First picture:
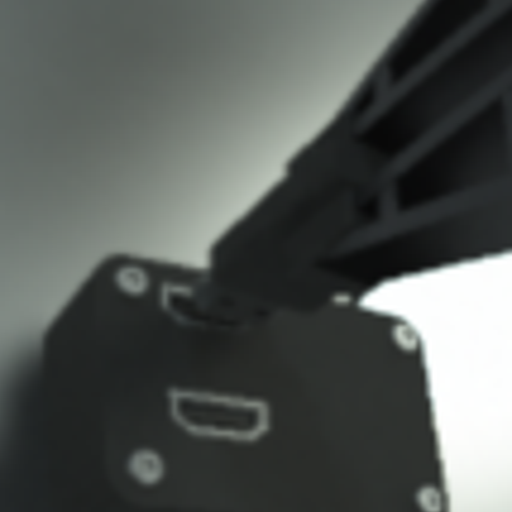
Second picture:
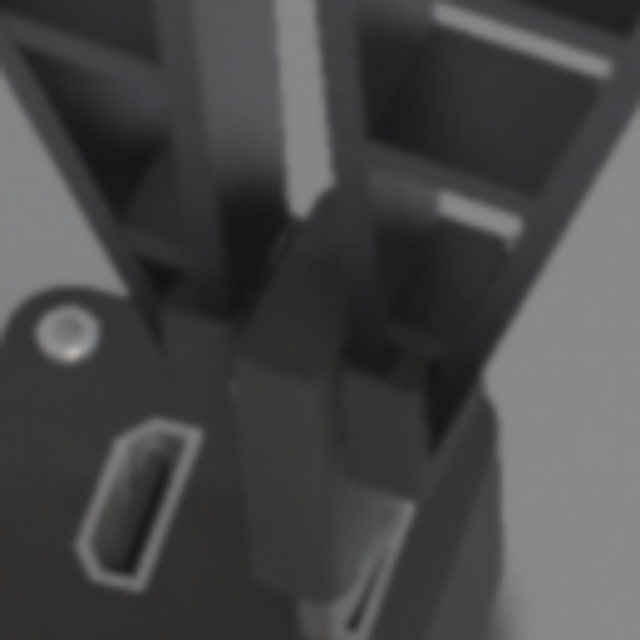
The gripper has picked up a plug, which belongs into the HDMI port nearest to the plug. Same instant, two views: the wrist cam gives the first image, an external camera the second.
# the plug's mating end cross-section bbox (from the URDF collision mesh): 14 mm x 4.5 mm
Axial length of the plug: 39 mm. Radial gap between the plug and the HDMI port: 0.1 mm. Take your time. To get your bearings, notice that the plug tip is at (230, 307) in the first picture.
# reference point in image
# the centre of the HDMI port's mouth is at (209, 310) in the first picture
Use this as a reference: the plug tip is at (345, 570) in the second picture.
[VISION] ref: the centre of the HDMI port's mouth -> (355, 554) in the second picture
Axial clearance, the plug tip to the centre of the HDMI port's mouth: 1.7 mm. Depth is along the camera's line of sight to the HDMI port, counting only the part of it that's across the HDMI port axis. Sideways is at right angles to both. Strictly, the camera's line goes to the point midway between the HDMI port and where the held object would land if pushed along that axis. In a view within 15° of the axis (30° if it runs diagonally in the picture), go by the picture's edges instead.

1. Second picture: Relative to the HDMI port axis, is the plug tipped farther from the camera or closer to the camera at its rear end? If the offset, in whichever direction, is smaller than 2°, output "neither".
neither

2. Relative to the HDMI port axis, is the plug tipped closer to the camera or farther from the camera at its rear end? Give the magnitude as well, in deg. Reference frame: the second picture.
0.0°

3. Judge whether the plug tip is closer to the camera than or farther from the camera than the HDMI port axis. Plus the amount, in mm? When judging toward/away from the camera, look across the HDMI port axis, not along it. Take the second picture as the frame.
2.5 mm closer

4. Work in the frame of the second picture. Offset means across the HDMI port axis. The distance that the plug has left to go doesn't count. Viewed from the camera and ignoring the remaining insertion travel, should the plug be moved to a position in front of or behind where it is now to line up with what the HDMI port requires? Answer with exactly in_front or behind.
behind

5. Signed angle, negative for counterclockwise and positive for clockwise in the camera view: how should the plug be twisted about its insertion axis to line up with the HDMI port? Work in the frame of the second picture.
-7.3°

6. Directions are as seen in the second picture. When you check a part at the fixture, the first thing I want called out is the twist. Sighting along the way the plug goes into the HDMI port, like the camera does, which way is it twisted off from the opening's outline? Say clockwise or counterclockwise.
clockwise
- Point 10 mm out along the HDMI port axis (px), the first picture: (243, 279)
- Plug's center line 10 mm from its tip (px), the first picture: (265, 277)
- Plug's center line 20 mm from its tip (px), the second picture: (333, 429)
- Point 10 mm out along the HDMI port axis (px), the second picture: (349, 485)
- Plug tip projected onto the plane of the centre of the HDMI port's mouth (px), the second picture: (346, 581)
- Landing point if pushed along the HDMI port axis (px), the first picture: (224, 312)
